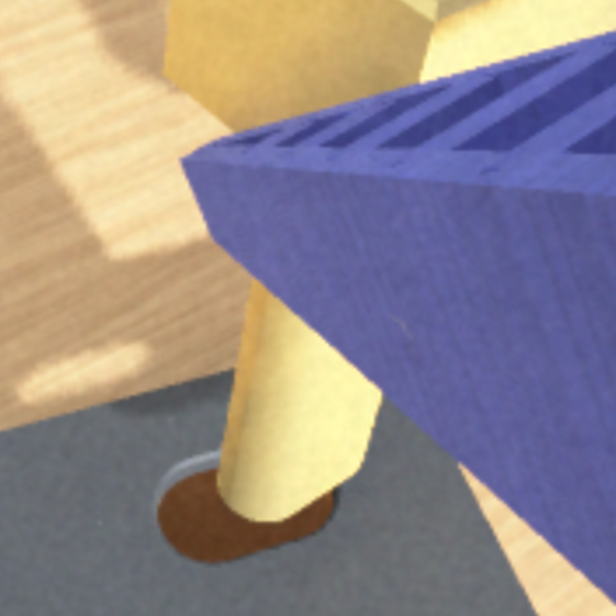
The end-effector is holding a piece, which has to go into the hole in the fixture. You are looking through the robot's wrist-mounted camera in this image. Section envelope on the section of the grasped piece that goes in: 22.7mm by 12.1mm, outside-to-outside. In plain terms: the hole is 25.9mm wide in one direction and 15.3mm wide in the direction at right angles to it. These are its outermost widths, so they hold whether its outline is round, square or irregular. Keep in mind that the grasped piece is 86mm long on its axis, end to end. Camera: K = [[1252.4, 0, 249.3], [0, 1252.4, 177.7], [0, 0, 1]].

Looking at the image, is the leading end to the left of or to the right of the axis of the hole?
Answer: right
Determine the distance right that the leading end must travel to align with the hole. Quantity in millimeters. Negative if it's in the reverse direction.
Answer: -5
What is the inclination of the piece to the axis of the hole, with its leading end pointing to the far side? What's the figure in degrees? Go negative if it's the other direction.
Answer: -9
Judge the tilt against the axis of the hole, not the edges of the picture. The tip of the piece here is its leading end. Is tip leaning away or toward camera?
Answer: toward
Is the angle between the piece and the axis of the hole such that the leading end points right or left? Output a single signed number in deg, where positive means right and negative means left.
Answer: -1
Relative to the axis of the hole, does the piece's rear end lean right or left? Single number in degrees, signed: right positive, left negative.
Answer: +1
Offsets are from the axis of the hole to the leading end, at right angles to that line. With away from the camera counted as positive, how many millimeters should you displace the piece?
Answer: -1 mm
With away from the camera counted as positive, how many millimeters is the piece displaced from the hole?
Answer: 1 mm
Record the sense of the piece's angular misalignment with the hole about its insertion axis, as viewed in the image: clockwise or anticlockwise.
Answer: anticlockwise
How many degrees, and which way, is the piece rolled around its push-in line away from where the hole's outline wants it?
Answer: 19° counterclockwise.
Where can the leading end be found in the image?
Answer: (291, 464)
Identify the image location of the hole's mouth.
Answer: (247, 497)
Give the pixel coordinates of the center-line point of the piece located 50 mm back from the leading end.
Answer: (357, 182)
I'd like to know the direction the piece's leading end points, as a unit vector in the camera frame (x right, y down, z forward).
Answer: [-0.12, 0.77, 0.63]
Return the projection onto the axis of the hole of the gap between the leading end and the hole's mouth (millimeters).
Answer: 9 mm
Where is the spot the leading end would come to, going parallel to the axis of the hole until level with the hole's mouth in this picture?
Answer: (284, 496)
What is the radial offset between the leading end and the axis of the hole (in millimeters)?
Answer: 5 mm
